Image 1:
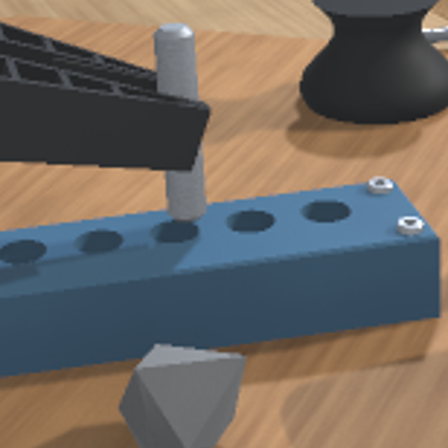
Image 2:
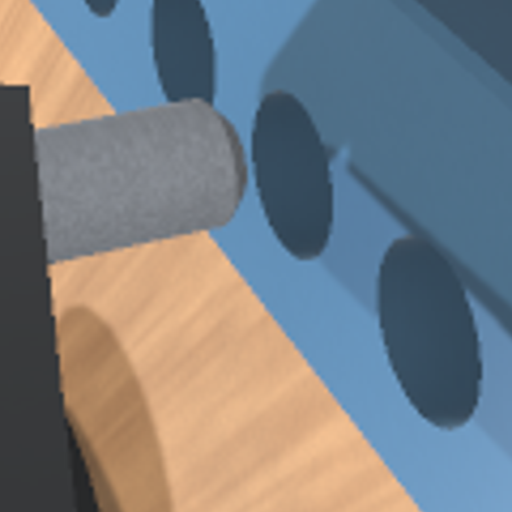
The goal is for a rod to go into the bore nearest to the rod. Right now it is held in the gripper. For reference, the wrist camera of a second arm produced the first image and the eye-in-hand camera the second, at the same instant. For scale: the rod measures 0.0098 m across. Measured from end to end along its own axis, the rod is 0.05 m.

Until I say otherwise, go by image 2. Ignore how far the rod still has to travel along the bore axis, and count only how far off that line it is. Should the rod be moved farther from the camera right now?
No

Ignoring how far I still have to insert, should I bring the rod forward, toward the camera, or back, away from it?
I should bring it forward.

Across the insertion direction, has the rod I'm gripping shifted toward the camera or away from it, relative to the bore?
It has shifted away from the camera.

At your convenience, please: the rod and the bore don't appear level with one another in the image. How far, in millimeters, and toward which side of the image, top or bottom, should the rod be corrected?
Toward the bottom, 2.1 mm
